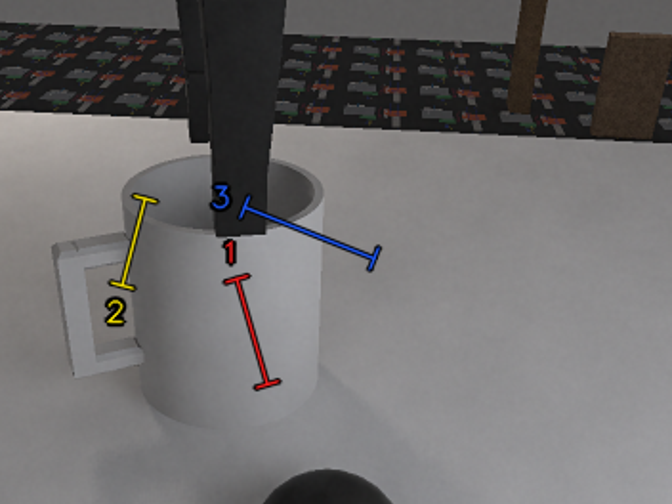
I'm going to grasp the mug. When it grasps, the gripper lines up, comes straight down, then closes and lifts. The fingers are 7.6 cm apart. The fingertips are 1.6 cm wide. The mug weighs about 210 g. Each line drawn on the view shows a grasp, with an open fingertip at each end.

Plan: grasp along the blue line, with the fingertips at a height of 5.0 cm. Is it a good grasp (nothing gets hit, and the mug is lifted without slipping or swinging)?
No.
